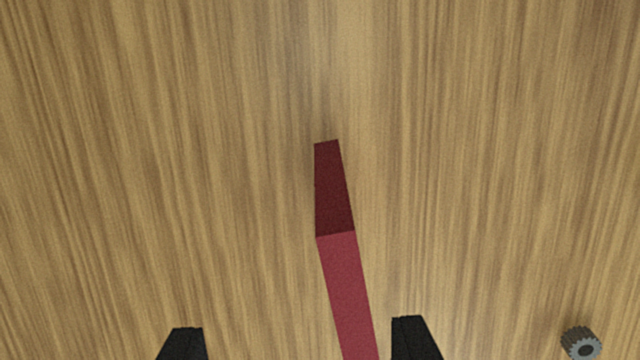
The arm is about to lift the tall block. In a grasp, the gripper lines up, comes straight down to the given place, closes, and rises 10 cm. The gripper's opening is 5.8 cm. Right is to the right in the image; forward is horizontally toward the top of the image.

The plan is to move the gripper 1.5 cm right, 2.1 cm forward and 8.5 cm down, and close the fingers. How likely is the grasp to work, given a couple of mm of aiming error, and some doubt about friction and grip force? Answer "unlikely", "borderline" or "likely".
likely

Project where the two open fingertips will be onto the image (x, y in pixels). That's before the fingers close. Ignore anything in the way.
(273, 183) and (394, 176)

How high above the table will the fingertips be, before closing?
7.6 cm
